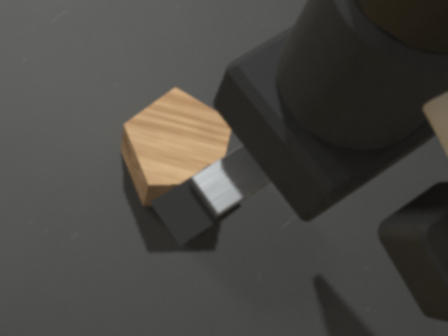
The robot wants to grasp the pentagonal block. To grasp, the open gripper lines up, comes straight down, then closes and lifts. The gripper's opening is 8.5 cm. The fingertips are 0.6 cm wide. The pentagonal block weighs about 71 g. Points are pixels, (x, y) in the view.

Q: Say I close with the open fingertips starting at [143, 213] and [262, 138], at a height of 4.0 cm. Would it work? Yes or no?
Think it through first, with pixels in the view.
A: Way in: clear.
The fingers overlap it by 0.3 cm from their tips.
They meet a corner or a slope.
That's too steep for friction to hold.
Answer: No
